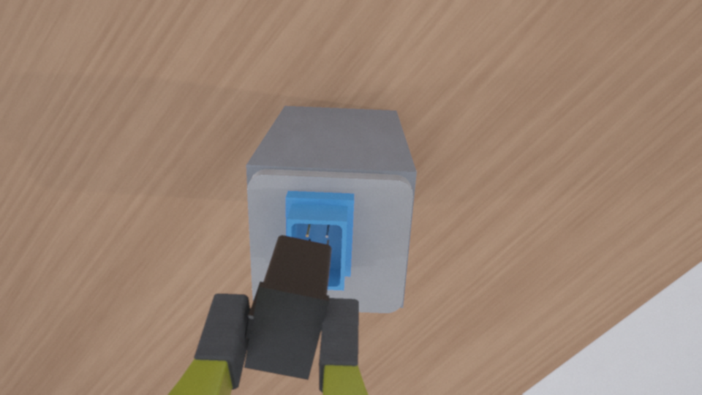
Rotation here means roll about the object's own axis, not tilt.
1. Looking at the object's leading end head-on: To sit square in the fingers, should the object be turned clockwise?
Yes

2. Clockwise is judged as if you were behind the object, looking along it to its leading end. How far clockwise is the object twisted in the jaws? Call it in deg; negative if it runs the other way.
+11

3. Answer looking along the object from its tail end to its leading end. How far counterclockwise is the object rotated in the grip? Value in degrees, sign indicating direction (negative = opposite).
-11
